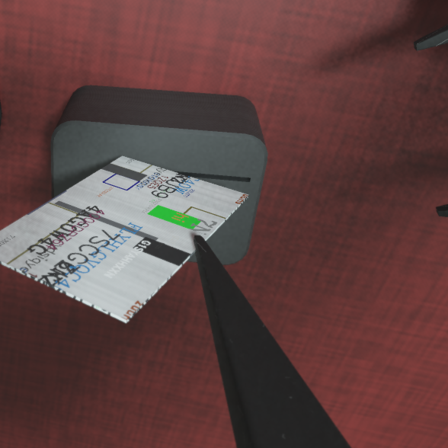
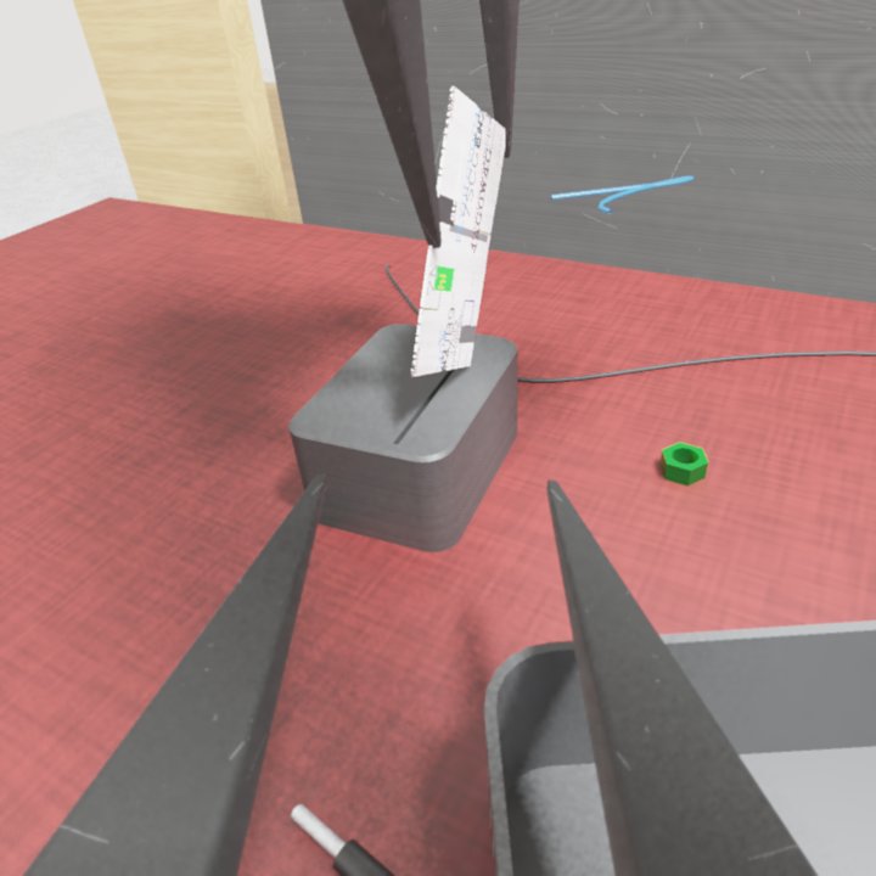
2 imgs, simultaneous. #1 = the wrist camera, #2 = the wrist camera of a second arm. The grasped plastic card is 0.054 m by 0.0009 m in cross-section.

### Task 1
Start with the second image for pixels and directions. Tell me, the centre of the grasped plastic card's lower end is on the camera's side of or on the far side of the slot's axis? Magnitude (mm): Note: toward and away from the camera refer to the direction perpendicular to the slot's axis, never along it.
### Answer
camera's side, 2 mm
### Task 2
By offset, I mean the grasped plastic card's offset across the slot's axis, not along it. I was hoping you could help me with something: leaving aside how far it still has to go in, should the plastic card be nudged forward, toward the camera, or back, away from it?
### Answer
back
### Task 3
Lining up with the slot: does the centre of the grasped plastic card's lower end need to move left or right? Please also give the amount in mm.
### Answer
left, 7 mm
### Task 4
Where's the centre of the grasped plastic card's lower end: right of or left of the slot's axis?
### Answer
right
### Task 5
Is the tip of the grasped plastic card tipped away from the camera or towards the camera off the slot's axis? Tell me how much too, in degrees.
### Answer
towards, 23 degrees
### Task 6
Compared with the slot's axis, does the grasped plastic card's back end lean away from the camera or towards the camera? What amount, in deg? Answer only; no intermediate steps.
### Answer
away, 23 degrees
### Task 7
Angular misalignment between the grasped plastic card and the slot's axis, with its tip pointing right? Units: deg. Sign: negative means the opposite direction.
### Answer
-13
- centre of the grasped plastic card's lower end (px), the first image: (181, 175)
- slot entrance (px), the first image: (182, 174)
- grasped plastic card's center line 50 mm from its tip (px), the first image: (112, 228)
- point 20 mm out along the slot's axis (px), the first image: (181, 198)
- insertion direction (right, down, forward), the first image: [0.15, -0.52, 0.84]
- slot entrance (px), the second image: (427, 401)
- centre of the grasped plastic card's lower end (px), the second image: (443, 370)
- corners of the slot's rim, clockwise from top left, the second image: (453, 364), (457, 365), (398, 444), (393, 442)
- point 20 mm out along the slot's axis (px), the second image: (423, 354)
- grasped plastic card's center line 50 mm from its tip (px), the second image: (465, 225)
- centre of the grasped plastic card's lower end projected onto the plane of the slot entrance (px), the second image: (445, 403)
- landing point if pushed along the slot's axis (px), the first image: (182, 158)
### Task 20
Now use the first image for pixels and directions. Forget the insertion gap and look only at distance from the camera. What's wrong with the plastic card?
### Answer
Too close to the camera.
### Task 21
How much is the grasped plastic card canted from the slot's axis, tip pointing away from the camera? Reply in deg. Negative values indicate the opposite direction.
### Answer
5
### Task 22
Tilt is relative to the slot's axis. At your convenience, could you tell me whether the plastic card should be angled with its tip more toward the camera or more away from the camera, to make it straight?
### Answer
Toward
